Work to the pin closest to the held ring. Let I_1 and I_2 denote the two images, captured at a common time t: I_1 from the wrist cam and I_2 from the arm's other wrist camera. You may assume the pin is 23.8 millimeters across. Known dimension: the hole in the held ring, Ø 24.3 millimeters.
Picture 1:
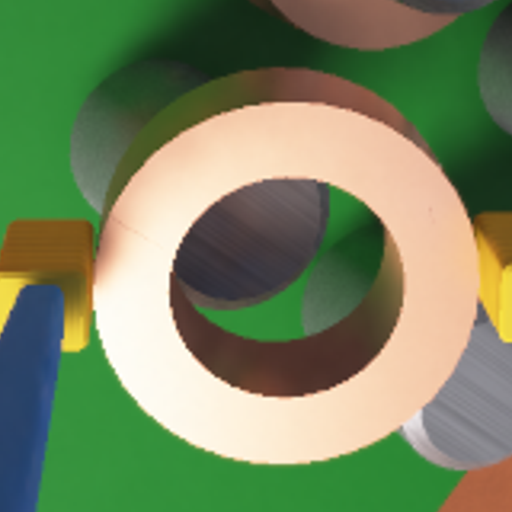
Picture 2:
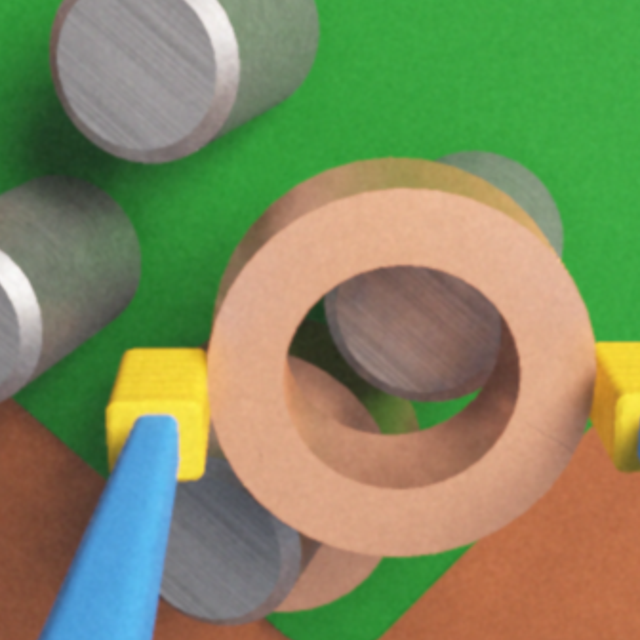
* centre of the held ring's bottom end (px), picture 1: [277, 240]
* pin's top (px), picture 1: [242, 220]
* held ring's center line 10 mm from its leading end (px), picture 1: [283, 272]
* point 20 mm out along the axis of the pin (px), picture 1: [307, 276]
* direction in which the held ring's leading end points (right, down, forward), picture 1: [-0.03, -0.32, 0.95]
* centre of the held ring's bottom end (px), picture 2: [392, 333]
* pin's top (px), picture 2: [418, 311]
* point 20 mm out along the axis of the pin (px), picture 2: [375, 367]
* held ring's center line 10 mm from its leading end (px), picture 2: [398, 362]
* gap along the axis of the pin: 8.4 mm
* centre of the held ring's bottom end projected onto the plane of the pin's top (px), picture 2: [409, 311]
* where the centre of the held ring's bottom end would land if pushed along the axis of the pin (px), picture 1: [251, 218]
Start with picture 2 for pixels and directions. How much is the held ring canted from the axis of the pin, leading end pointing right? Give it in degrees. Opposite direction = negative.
-18
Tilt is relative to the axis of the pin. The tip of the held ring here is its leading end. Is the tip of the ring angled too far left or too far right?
Too far left
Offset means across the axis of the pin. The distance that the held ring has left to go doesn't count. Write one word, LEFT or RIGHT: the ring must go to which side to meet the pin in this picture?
RIGHT
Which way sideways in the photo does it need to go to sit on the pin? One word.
right
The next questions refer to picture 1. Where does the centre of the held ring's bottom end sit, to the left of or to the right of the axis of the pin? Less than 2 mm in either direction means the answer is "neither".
neither
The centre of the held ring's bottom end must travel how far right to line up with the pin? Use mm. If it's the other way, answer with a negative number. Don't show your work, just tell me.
-1.1
